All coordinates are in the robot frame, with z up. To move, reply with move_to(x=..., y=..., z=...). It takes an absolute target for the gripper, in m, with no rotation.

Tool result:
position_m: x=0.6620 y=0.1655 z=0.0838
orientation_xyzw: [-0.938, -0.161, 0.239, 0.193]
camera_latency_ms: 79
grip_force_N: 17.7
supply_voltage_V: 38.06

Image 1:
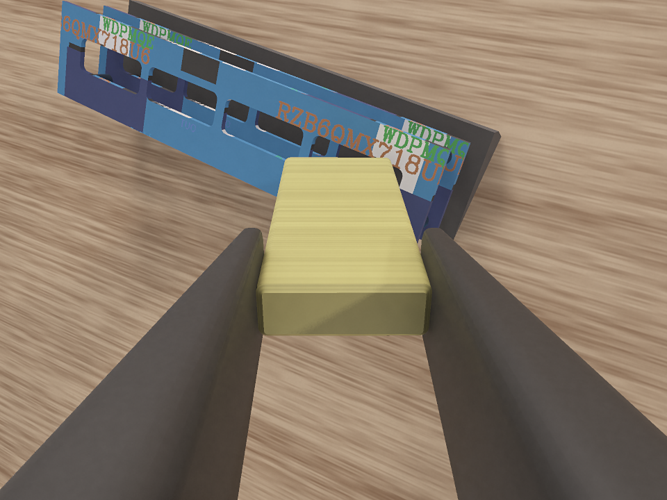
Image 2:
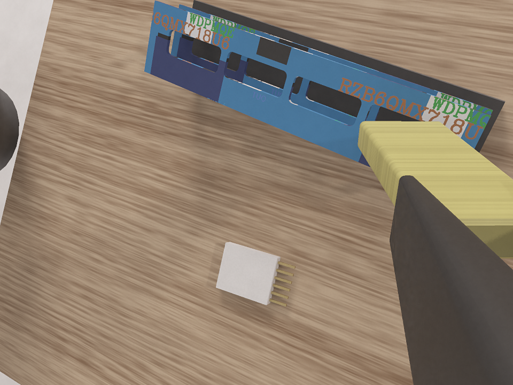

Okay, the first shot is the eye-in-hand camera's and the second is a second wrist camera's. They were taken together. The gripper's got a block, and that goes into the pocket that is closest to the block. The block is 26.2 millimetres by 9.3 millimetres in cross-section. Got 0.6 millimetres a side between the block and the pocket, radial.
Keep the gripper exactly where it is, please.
move_to(x=0.6620, y=0.1655, z=0.0838)
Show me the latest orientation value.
[-0.938, -0.161, 0.239, 0.193]
